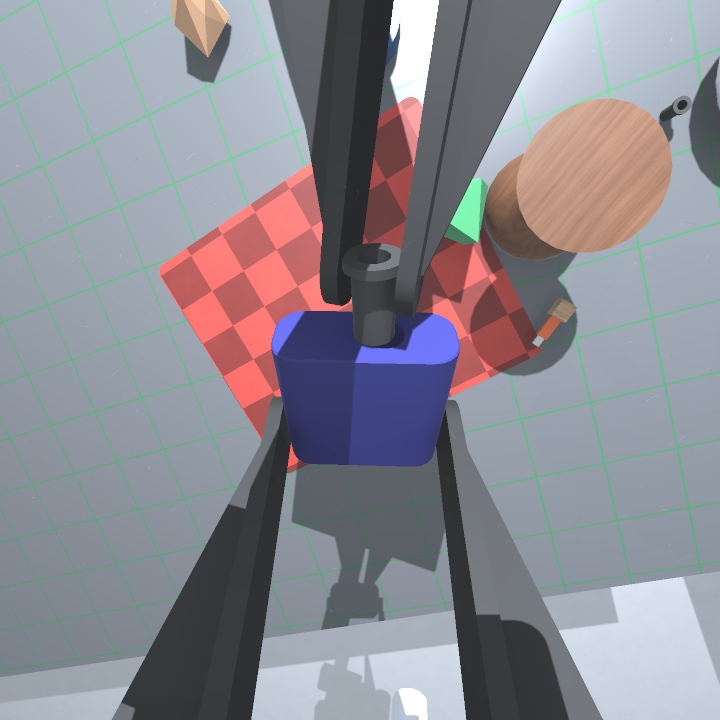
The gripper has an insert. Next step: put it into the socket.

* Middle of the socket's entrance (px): (383, 334)
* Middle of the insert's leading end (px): (374, 333)
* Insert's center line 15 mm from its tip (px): (373, 267)
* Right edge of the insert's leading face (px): (394, 333)
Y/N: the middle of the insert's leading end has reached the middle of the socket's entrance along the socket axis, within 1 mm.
Yes
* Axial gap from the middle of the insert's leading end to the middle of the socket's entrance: 0.5 mm
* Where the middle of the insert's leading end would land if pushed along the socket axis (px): (374, 335)
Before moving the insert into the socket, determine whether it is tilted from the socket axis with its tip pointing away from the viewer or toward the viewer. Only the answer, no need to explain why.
Toward
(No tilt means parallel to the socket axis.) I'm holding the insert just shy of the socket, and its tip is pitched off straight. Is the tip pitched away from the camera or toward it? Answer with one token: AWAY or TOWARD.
TOWARD
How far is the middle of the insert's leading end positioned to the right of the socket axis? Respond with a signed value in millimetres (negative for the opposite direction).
-2.0
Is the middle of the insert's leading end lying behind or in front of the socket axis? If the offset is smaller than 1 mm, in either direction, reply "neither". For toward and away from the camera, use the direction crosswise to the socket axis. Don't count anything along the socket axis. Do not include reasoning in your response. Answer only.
neither
